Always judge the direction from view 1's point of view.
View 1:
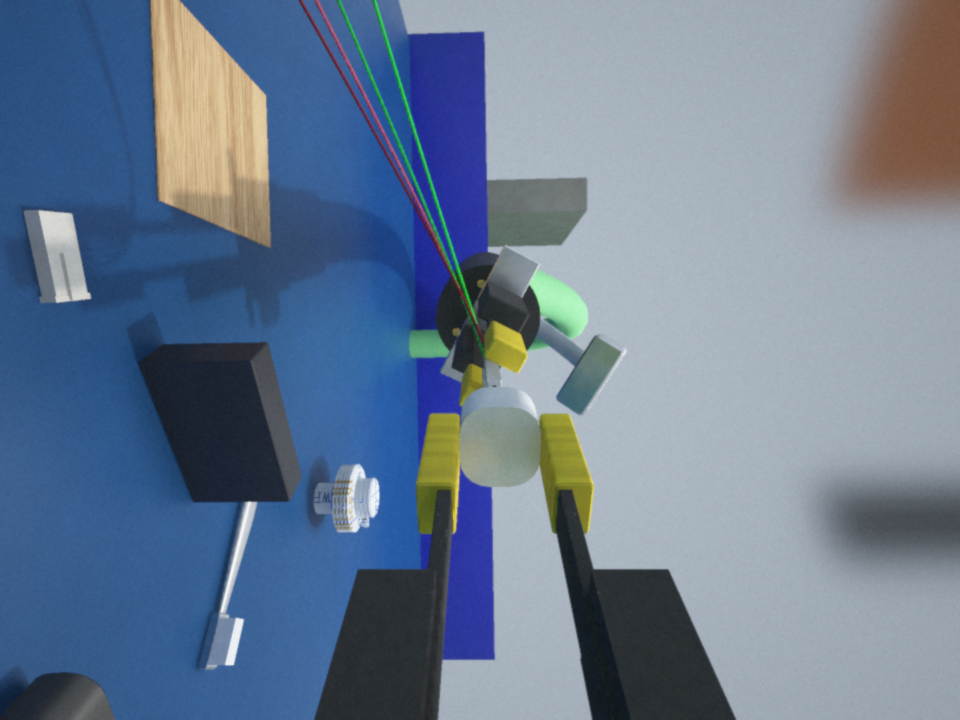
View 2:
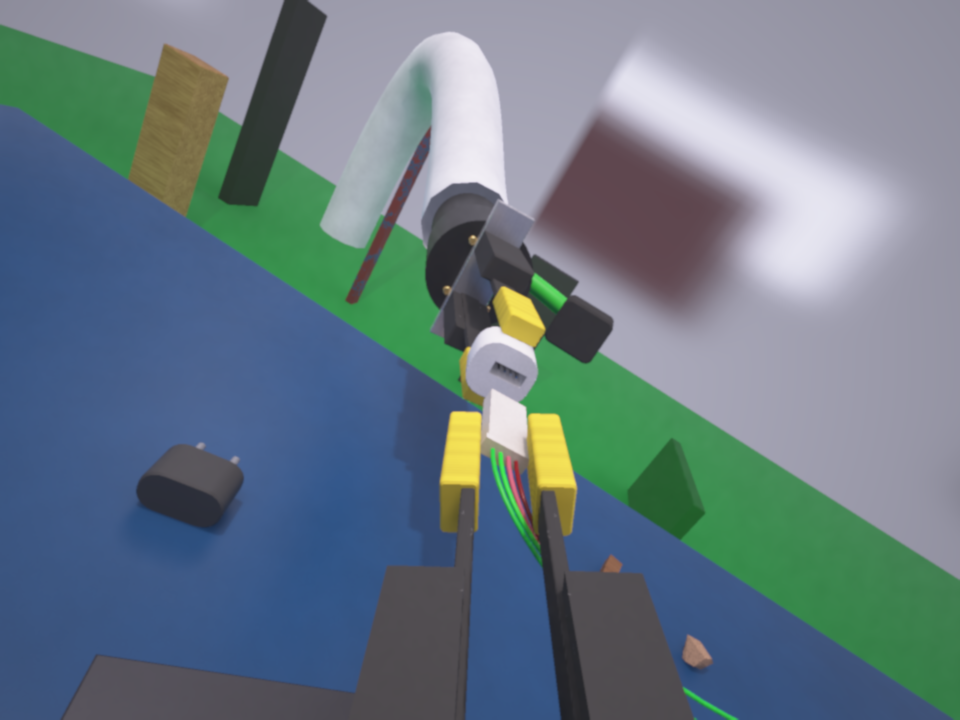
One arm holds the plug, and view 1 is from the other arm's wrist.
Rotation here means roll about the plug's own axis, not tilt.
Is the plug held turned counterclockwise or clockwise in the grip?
Counterclockwise
